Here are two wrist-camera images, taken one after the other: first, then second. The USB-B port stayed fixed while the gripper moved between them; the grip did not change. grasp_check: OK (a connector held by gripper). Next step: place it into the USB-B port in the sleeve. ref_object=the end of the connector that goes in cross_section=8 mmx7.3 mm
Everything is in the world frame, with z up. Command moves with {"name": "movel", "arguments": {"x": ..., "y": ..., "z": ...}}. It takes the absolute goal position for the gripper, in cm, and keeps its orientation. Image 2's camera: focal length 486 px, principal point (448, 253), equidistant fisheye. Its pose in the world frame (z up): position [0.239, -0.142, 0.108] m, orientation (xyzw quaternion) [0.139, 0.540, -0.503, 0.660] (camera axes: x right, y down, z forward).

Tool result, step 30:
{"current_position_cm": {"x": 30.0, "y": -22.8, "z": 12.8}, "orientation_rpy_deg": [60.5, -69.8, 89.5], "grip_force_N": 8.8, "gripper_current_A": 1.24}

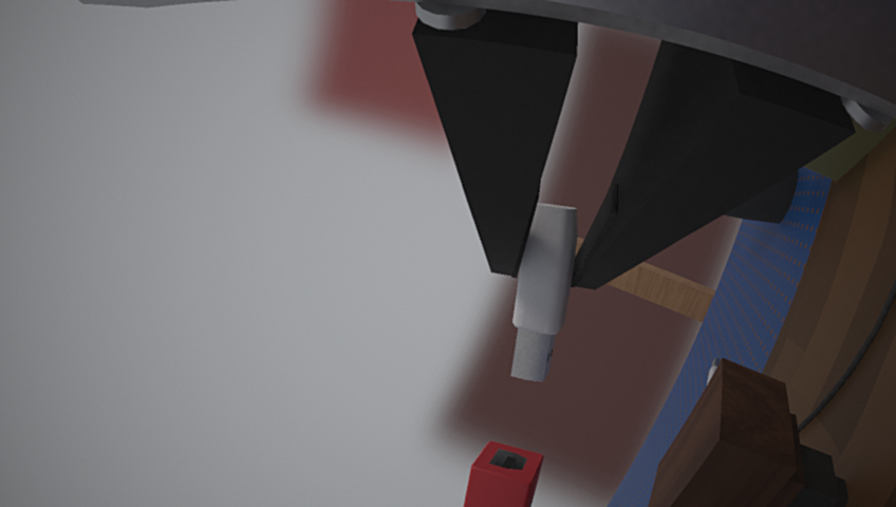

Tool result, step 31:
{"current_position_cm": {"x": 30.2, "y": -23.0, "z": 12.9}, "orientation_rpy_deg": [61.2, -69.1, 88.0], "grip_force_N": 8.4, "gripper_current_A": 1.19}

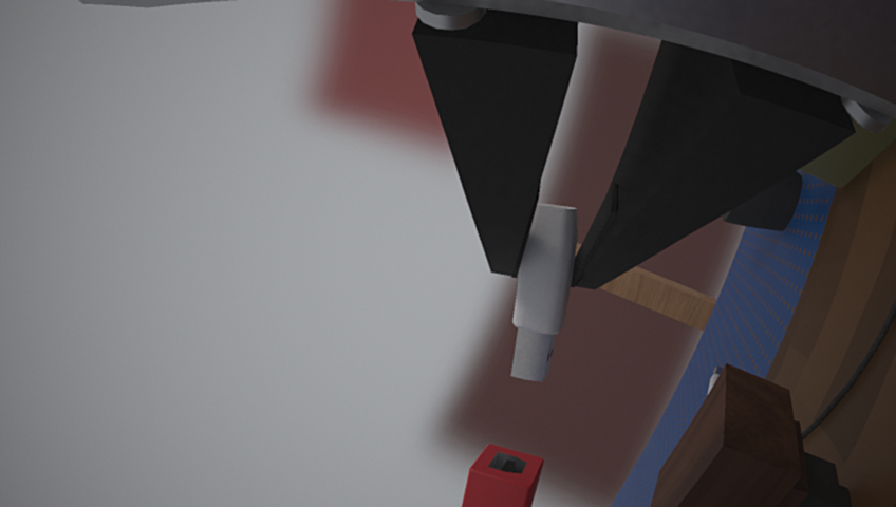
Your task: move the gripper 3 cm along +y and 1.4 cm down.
{"name": "movel", "arguments": {"x": 30.2, "y": -20.0, "z": 11.5}}
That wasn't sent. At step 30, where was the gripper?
{"x": 30.0, "y": -22.8, "z": 12.8}
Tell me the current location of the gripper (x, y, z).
{"x": 30.2, "y": -23.0, "z": 12.9}
